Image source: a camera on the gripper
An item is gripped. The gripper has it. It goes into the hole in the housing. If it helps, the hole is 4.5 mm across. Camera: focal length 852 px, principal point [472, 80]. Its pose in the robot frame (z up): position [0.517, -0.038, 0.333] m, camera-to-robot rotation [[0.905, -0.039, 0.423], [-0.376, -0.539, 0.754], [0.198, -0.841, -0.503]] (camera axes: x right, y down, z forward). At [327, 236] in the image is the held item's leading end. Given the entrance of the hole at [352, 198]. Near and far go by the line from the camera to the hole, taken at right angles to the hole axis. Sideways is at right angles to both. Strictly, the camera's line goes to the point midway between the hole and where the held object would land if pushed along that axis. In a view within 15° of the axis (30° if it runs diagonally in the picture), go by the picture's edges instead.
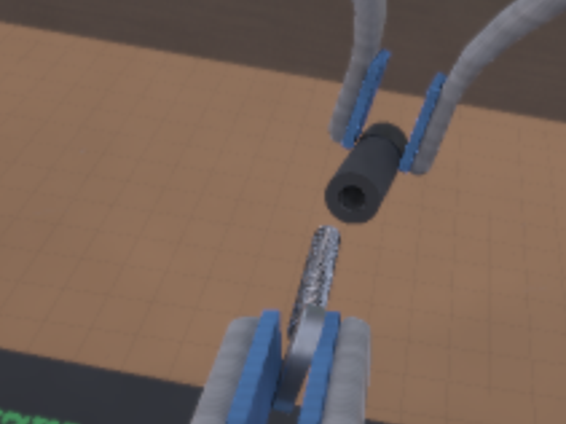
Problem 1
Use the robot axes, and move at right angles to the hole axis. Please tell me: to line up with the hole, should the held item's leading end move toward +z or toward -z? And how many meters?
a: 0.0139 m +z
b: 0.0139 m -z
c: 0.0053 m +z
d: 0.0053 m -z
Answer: d
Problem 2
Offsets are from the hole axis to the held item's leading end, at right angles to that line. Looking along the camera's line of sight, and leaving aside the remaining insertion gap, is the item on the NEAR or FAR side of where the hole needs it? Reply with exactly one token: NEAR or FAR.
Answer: NEAR
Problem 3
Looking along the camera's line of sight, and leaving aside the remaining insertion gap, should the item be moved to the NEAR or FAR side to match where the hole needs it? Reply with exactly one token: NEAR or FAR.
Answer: FAR
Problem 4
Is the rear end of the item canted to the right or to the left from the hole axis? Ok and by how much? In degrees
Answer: right, 9.1°
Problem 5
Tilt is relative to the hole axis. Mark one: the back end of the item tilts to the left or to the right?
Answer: right
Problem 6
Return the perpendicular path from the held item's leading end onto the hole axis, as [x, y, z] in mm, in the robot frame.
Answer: [-1.8, -0.2, -5.3]
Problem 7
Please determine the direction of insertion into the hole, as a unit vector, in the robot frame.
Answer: [0.52, 0.83, -0.21]
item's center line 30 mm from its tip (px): [292, 378]
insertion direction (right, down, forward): [0.12, -0.29, 0.95]
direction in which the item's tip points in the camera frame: [-0.03, -0.34, 0.94]
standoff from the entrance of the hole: 0.0230 m
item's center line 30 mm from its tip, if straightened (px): [248, 366]
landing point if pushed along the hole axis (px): [366, 172]
